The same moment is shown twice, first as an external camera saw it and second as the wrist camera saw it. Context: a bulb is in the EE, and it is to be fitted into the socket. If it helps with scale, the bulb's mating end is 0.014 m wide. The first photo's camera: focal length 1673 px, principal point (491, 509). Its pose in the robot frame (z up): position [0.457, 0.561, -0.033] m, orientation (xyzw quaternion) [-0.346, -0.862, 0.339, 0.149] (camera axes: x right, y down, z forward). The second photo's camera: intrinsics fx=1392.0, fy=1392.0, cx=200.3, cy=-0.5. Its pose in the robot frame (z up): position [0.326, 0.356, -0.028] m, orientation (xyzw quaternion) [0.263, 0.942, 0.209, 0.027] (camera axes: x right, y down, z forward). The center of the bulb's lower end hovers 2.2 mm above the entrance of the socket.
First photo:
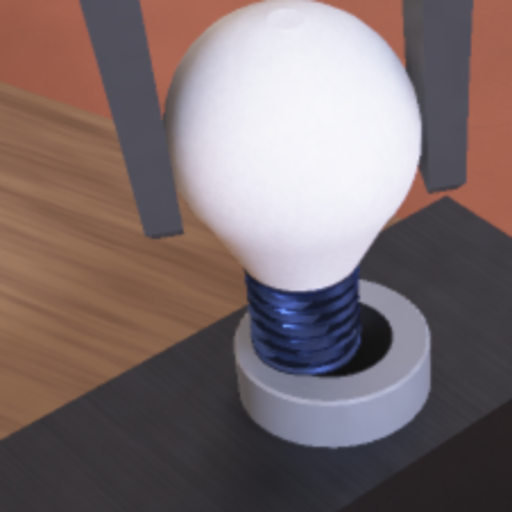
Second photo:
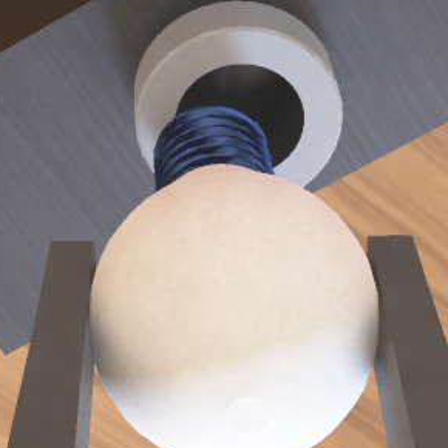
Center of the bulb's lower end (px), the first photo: (306, 341)
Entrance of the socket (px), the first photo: (332, 337)
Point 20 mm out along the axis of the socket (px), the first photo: (324, 209)
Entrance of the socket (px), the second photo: (239, 122)
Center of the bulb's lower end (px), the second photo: (210, 152)
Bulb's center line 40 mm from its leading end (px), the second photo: (242, 376)
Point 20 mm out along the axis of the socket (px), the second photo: (255, 213)
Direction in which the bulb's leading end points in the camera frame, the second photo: [-0.07, -0.42, 0.91]
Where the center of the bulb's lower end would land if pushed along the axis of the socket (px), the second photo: (209, 143)
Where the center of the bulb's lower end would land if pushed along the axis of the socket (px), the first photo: (307, 355)

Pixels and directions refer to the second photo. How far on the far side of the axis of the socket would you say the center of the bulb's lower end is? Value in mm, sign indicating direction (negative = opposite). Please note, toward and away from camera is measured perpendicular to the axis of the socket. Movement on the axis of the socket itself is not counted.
2.3

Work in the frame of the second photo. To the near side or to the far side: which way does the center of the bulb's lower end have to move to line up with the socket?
Near side

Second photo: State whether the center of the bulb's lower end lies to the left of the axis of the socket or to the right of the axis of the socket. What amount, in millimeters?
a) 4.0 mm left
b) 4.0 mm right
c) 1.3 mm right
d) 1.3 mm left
a

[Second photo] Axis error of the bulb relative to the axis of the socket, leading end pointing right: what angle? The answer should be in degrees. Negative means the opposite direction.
0

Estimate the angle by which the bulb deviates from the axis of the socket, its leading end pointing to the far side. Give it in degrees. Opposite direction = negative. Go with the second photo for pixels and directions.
-1

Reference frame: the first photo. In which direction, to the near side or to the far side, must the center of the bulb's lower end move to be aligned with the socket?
Far side

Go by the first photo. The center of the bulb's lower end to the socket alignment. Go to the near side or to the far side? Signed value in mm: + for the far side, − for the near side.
3.2
